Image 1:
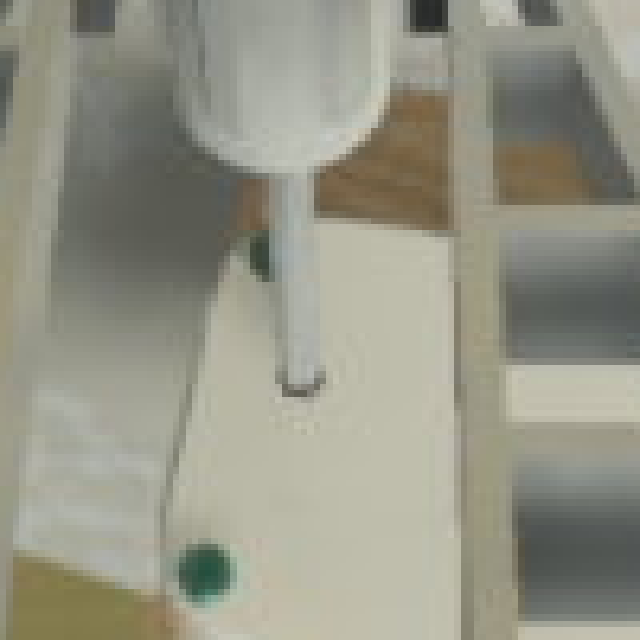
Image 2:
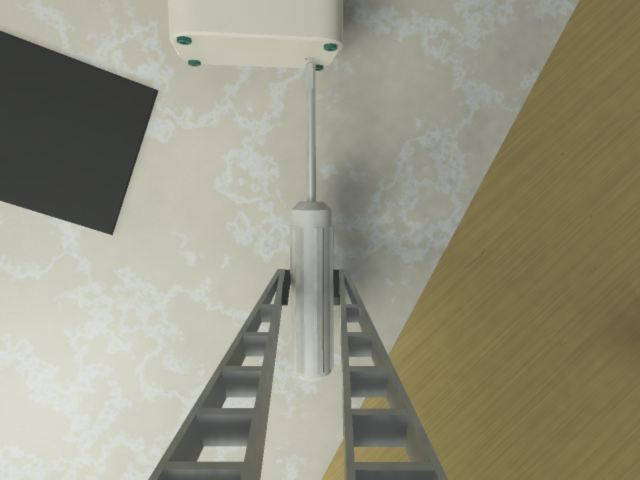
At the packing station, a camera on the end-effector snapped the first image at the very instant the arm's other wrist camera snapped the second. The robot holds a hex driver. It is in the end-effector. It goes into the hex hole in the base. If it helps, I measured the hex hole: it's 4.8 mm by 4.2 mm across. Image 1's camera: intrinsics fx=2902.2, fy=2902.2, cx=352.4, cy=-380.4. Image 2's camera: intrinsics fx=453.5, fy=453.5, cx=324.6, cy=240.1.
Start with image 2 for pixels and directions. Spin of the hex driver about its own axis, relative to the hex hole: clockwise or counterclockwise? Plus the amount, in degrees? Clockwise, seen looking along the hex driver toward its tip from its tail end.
Can't tell exactly from this view: somewhere between 16° clockwise and 21° counterclockwise. I'd look again from closer, or from another side.

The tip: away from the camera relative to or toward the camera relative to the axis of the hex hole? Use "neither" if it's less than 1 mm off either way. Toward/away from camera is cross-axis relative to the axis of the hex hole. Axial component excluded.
neither

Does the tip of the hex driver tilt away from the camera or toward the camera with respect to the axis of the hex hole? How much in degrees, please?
0°
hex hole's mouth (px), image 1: x=301, y=375
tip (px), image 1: x=300, y=371
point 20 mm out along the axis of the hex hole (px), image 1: x=296, y=286
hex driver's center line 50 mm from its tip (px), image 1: x=284, y=123
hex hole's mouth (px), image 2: x=310, y=58
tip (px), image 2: x=310, y=63
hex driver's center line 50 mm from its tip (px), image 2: x=311, y=188
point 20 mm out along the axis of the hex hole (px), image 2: x=310, y=110
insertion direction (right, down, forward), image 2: [0.00, -0.99, -0.13]
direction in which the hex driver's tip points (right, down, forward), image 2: [0.00, -0.99, -0.13]
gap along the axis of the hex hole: 1.8 mm
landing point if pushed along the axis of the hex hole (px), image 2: x=310, y=58
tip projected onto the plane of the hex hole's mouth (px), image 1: x=300, y=379
